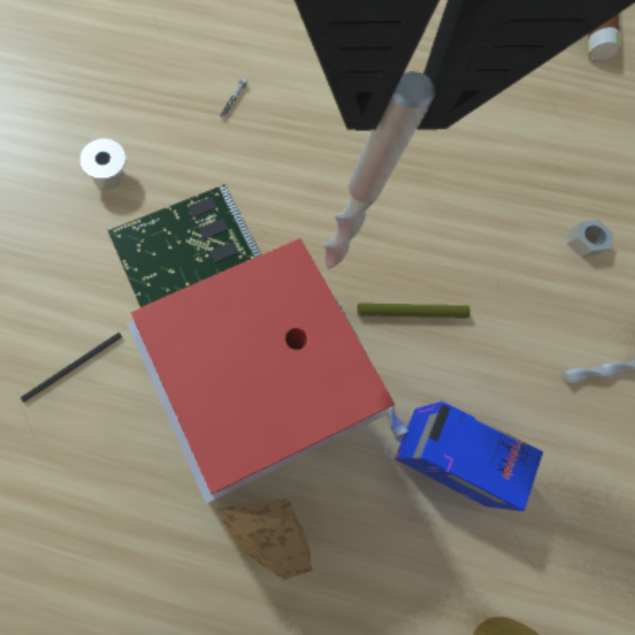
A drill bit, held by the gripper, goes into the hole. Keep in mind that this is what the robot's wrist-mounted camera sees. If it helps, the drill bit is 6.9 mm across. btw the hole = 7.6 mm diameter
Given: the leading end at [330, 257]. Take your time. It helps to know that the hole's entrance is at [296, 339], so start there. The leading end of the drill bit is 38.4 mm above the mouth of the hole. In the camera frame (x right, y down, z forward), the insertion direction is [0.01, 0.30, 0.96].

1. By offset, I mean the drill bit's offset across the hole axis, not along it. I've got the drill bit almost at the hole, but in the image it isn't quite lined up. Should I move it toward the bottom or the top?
bottom
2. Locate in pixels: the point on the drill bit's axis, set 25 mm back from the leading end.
[349, 219]
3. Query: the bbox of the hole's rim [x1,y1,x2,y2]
[285, 328, 307, 349]
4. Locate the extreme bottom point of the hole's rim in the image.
[297, 349]
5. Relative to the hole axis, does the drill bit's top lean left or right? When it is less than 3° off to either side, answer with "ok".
Left
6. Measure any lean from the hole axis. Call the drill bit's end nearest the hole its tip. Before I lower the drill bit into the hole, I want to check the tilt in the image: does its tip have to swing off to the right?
No
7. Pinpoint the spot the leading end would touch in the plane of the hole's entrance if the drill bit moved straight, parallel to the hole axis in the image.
[304, 298]
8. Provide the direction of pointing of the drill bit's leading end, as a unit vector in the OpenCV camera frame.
[0.07, 0.29, 0.96]
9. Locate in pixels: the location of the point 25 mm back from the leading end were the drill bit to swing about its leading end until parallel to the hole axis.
[355, 218]
